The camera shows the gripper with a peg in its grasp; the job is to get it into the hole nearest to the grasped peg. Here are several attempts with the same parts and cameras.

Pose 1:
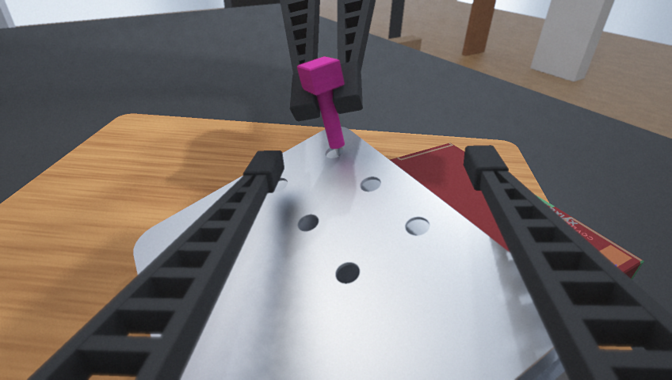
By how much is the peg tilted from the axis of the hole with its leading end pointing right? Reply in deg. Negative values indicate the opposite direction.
-4
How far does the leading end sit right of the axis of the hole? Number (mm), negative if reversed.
2
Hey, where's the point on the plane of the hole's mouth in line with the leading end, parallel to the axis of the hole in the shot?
[339, 151]
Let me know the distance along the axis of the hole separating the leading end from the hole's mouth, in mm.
4

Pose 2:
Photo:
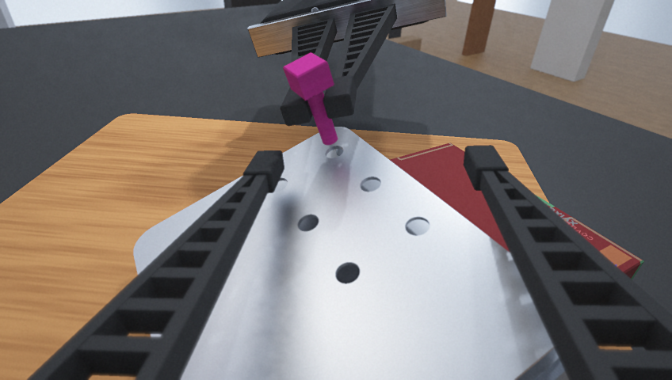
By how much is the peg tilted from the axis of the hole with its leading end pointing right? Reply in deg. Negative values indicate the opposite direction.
0
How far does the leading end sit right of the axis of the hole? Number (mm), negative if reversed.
0
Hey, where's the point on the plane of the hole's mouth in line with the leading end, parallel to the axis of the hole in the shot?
[334, 152]
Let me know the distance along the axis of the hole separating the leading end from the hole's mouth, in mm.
7

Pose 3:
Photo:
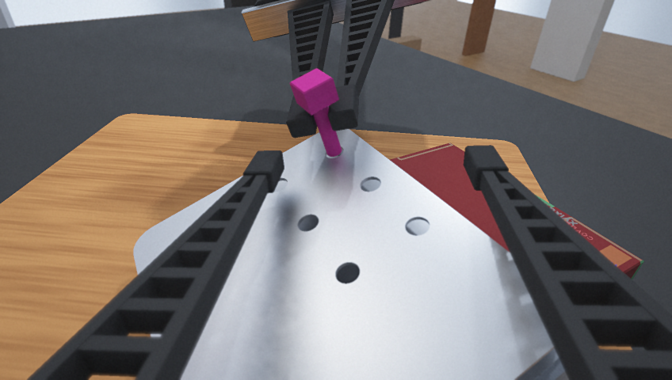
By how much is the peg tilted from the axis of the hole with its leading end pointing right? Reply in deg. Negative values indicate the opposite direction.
0
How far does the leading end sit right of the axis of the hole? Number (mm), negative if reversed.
0
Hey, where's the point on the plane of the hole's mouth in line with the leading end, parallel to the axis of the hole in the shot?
[334, 151]
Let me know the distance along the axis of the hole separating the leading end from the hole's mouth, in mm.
0

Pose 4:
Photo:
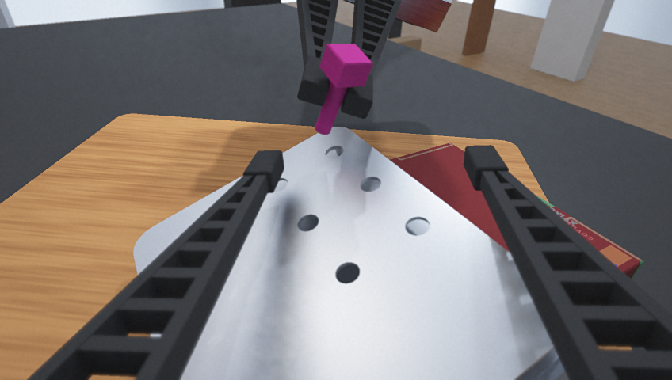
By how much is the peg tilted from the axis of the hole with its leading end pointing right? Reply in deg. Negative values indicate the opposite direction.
-30
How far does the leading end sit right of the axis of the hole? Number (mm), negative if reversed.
-2
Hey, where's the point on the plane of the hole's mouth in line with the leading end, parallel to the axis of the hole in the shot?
[330, 152]
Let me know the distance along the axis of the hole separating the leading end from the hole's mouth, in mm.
12

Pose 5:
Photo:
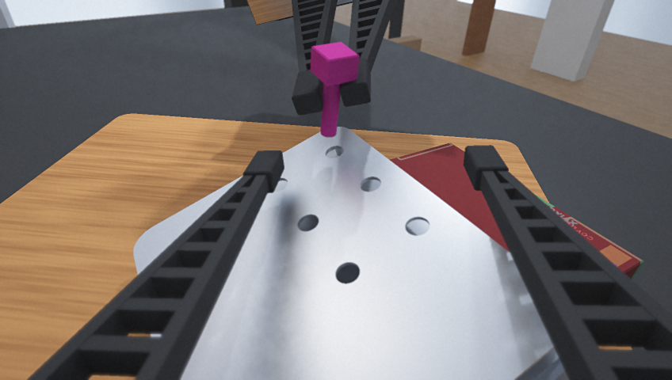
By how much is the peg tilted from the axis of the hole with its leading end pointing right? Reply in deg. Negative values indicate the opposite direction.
-19
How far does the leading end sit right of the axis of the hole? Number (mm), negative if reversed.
0
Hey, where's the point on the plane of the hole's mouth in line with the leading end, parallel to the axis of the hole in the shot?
[334, 151]
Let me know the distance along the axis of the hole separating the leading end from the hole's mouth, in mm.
10

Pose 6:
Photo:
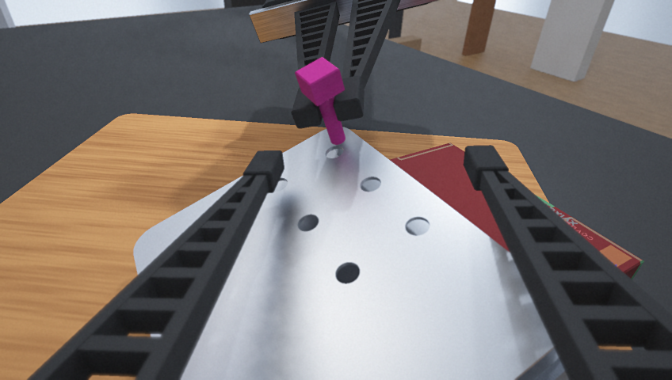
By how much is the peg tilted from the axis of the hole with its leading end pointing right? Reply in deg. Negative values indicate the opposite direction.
0
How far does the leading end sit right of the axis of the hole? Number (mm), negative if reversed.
3
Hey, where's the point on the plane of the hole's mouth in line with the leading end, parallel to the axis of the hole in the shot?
[339, 144]
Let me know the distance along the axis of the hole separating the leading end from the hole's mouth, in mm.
3

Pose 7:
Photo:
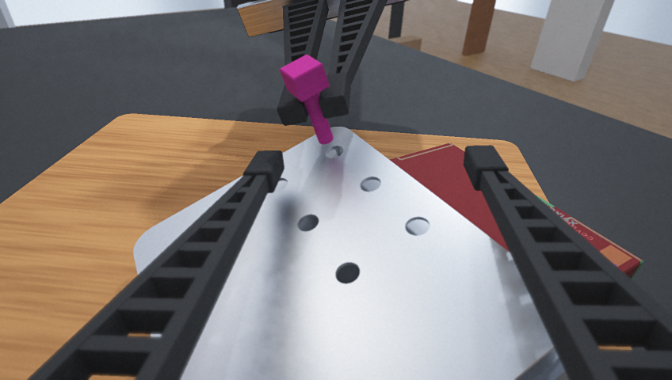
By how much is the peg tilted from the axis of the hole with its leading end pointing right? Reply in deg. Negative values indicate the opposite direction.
0
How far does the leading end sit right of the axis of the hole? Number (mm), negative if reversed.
-2
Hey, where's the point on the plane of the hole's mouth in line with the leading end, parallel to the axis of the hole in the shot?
[329, 148]
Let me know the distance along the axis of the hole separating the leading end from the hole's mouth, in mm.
5

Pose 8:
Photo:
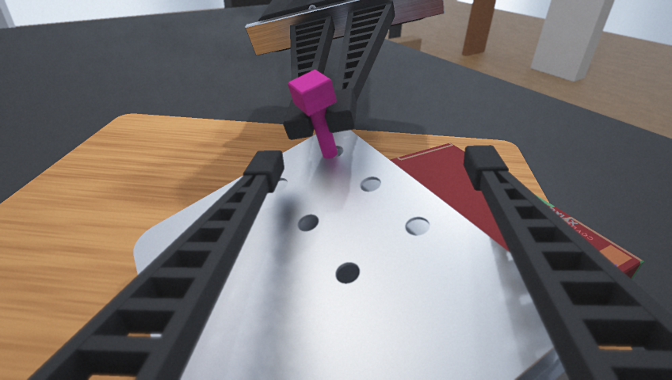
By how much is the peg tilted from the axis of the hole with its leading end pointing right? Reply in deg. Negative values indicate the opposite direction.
-2
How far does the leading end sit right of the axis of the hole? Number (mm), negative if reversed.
-2
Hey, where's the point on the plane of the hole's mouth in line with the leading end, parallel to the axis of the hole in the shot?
[330, 154]
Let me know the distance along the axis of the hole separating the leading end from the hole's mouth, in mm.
0
